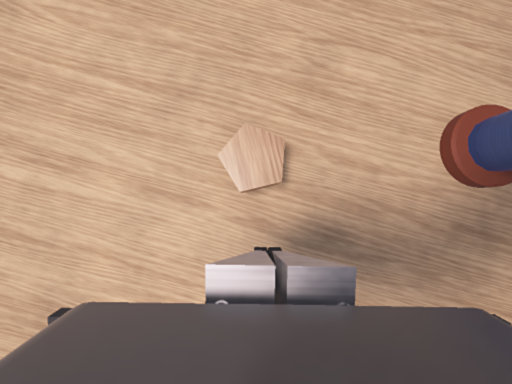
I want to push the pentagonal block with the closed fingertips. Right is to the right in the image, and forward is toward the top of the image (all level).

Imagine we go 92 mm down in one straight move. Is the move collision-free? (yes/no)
yes
